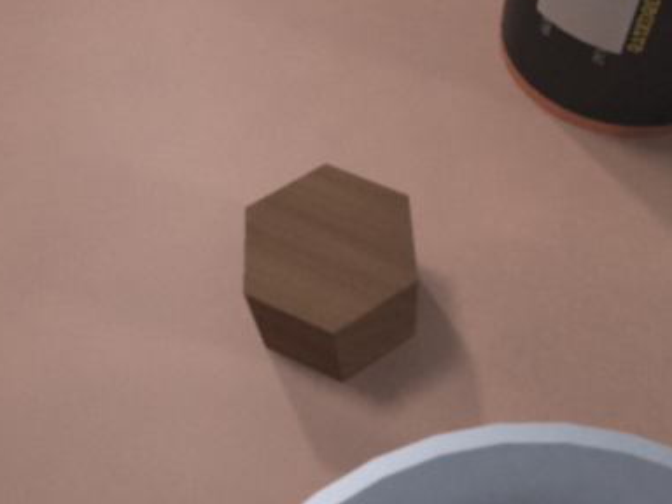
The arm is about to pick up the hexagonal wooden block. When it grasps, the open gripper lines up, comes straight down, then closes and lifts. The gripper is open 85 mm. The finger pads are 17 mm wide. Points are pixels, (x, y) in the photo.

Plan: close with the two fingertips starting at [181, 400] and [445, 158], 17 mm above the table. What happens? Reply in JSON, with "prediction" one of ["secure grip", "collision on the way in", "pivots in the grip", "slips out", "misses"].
{"prediction": "secure grip"}
